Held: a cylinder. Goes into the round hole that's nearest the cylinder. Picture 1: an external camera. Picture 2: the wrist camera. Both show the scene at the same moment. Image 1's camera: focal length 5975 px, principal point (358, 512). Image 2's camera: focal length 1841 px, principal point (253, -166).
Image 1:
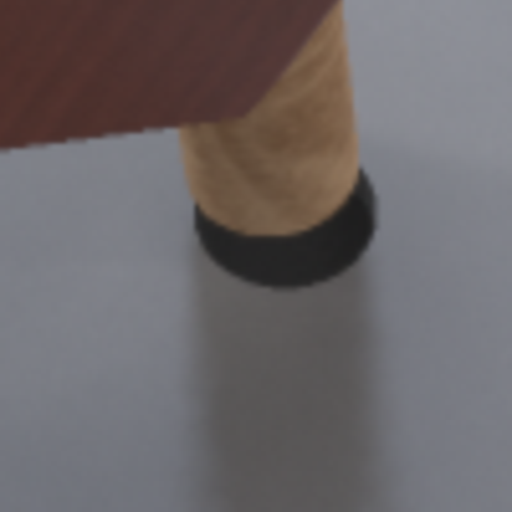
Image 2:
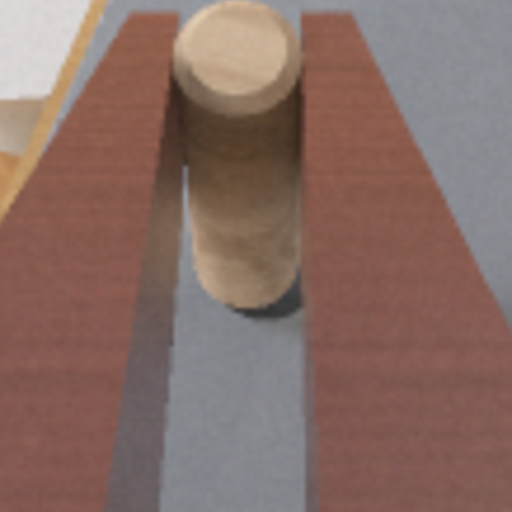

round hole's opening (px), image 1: (285, 212)
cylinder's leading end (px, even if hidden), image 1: (273, 173)
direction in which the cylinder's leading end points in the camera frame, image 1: [0.06, 0.50, 0.86]
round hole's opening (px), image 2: (265, 268)
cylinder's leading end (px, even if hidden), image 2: (247, 261)
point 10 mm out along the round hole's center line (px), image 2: (264, 206)
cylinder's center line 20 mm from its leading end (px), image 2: (241, 144)
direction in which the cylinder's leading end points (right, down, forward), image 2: [0.02, 0.58, 0.82]
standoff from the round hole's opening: 1.2 mm
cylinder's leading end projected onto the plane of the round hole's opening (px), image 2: (247, 269)
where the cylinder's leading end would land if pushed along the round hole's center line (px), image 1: (273, 189)
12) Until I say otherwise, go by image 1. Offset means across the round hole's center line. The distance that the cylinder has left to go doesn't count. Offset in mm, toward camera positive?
-1.3 mm
